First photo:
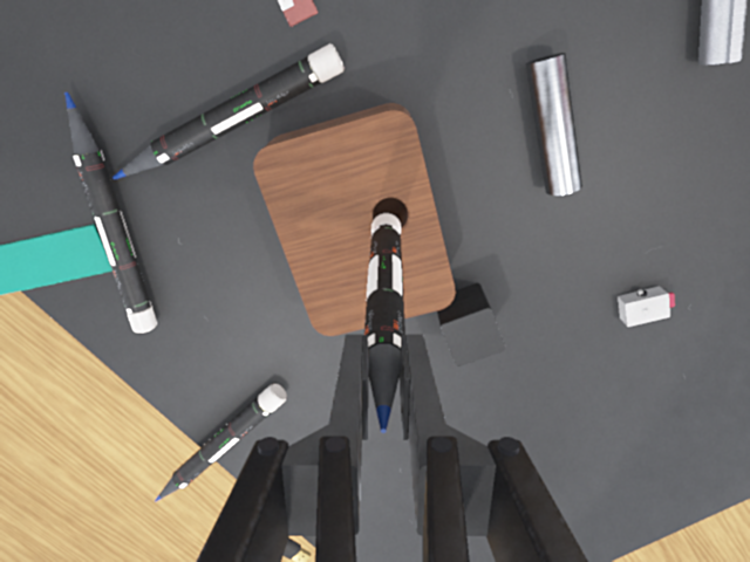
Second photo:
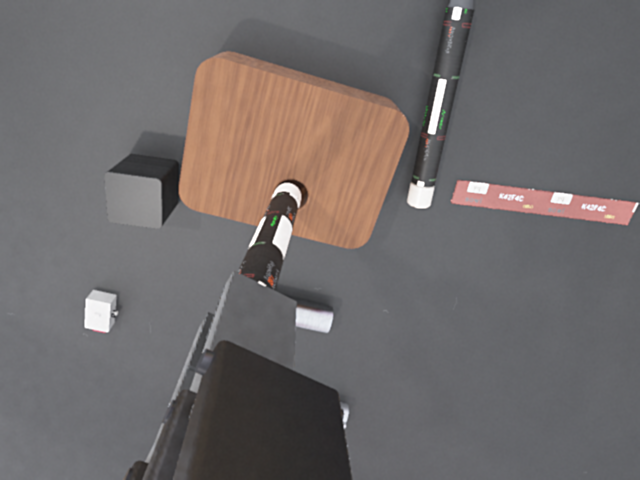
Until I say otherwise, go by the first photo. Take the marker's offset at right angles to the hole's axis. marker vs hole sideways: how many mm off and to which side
2.7 mm, left
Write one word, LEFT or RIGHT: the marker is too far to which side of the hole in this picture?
LEFT
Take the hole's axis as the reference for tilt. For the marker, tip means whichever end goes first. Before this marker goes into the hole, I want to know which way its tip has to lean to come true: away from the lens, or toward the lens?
Away from the lens
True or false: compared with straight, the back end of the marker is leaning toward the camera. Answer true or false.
false
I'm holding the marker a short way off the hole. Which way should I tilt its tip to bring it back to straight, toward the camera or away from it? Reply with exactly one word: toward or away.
away
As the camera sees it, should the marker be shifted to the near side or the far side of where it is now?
the near side
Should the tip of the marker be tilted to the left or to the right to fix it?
The tip should be tilted to the left.
